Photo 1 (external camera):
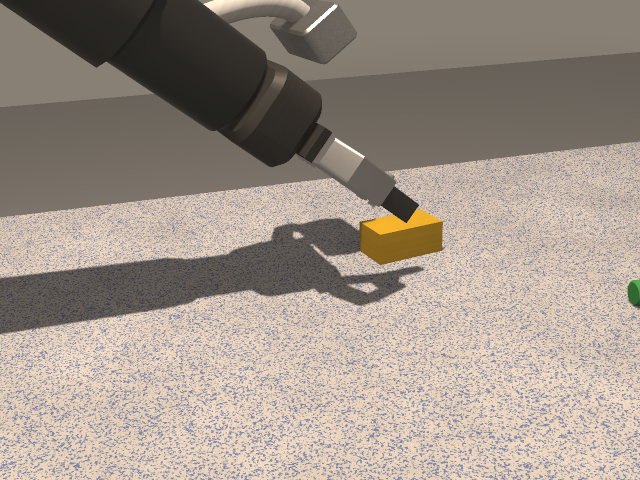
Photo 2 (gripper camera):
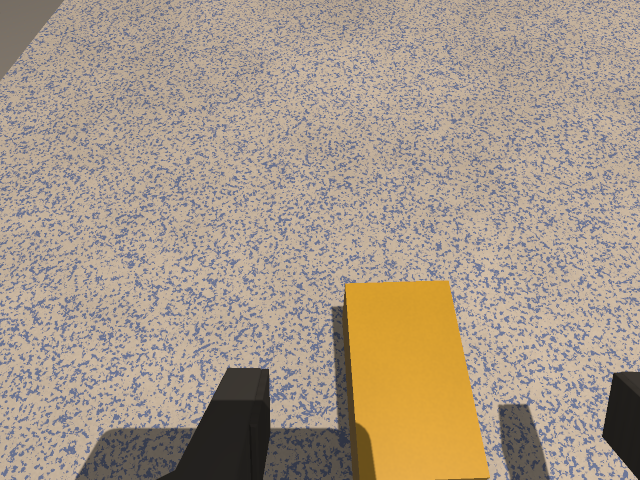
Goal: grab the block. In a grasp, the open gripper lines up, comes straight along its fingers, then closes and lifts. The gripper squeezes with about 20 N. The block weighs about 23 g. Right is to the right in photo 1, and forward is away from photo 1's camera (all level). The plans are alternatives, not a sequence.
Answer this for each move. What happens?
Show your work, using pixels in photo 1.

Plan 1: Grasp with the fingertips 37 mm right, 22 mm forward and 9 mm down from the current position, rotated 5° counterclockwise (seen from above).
Open fingertips: [410, 184] and [465, 209]
Their height above the table: 32 mm
Way in: clear.
Between the pads: nothing. They close 8 mm to the side of it.
Answer: The fingers miss it, and close on air.

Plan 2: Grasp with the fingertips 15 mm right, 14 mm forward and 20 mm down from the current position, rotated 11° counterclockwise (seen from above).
Open fingertips: [374, 204] and [435, 229]
Their height above the table: 21 mm
Way in: clear.
The fingers overlap it by 8 mm from their tips.
Width at the pads: 27 mm
Once gripped, the pads press on it about 5° from head-on.
Weight: about 23 g
Center of mass: [400, 236]
The pads can hold that.
Answer: It's held firmly, and lifts cleanly.

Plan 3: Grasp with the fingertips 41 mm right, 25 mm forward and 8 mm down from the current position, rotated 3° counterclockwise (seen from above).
Open fingertips: [416, 180] and [469, 205]
Their height above the table: 33 mm
Way in: clear.
Between the pads: nothing. They close 10 mm to the side of it.
Answer: The fingers miss it, and close on air.

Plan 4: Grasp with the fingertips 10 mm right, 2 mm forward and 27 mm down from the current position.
Open fingertips: [376, 219] and [421, 250]
Their height above the table: 13 mm
Way in: clear.
The fingers overlap it by 19 mm from their tips.
Width at the pads: 27 mm
Once gripped, the pads press on it head-on.
Weight: about 23 g
Center of mass: [400, 236]
The pads can hold that.
Answer: It's held firmly, and lifts cleanly.

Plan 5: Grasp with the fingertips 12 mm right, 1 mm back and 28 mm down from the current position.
Open fingertips: [380, 222] and [427, 253]
Their height above the table: 13 mm
Way in: clear.
The fingers overlap it by 20 mm from their tips.
Width at the pads: 27 mm
Once gripped, the pads press on it head-on.
Weight: about 23 g
Center of mass: [400, 236]
The pads can hold that.
Answer: It's held firmly, and lifts cleanly.

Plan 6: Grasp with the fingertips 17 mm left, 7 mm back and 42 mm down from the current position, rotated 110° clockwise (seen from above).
Open fingertips: [310, 264] and [404, 258]
Their height above the table: -1 mm
Way in: a finger hits the block at [409, 211].
Answer: A finger hits the block on the way in.
